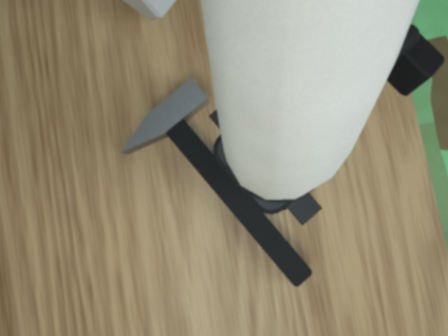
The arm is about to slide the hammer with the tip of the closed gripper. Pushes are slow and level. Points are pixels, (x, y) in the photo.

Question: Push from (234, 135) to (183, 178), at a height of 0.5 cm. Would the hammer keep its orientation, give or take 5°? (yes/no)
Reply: no
